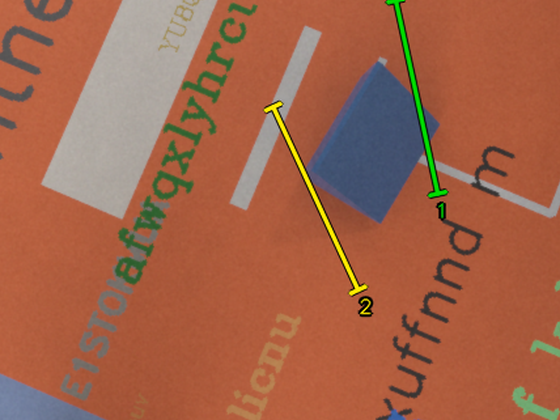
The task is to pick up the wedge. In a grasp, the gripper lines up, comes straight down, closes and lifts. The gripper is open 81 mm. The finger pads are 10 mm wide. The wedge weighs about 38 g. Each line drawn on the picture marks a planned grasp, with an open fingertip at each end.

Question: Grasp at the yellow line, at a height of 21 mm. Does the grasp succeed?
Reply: No
